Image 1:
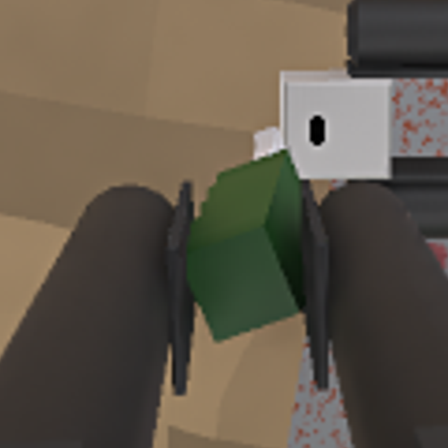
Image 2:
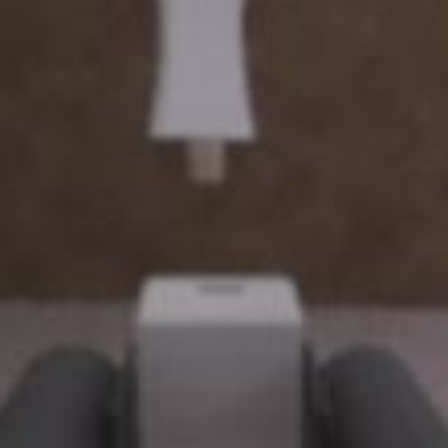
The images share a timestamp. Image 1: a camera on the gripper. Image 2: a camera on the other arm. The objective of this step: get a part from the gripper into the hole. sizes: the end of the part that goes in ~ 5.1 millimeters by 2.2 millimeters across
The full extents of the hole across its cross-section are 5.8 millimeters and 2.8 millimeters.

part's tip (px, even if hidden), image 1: (280, 156)
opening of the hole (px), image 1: (317, 130)
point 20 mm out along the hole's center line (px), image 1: (325, 152)
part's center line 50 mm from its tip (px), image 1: (256, 232)
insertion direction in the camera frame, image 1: [-0.12, -0.32, 0.94]
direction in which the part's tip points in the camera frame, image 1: [-0.01, -0.31, 0.95]
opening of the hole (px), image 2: (221, 288)
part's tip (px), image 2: (202, 180)
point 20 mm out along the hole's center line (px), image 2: (219, 121)
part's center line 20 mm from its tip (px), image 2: (200, 11)
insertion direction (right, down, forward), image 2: [-0.03, 0.93, 0.36]
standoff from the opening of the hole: 12 mm
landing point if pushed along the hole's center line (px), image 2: (204, 275)
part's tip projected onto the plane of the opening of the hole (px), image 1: (277, 142)

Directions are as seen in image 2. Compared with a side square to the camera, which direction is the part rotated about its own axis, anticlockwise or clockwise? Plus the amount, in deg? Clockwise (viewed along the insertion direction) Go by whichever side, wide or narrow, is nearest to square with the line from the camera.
Can't tell exactly from this view: probably between 13° anticlockwise and 59° anticlockwise. A closer look or another angle would help.

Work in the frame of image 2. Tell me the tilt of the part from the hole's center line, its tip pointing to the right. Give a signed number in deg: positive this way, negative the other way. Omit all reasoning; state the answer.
0

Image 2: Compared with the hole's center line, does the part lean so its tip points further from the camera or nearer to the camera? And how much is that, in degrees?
nearer, 6°

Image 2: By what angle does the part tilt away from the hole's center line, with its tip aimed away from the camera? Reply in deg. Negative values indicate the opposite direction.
-6

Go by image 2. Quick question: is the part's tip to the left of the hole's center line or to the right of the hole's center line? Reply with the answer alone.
left

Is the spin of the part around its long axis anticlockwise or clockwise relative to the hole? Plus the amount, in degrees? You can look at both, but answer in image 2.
Unclear from this view: probably between 7° anticlockwise and 39° anticlockwise. A closer look or another angle would help.

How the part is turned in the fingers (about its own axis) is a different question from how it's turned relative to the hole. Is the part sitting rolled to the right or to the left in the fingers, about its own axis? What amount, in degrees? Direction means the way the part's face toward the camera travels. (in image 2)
Can't tell exactly from this view: probably between 6° left and 26° right. I'd look again from closer, or from another side.

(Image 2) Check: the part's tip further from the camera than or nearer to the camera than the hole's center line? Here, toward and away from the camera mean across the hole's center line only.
further

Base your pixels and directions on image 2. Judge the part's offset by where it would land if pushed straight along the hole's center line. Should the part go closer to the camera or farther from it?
Closer

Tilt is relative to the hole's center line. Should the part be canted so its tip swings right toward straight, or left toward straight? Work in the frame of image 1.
Left

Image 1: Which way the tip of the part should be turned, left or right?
It should be turned to the left.
